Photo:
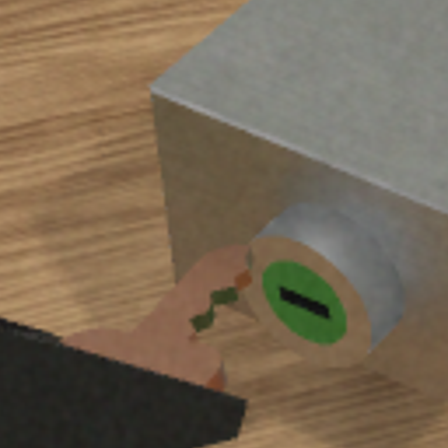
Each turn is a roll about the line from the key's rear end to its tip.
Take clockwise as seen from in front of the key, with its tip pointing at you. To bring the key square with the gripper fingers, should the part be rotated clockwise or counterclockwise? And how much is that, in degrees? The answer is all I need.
counterclockwise, 5°

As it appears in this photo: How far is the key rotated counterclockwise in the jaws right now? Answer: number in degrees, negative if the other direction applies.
5
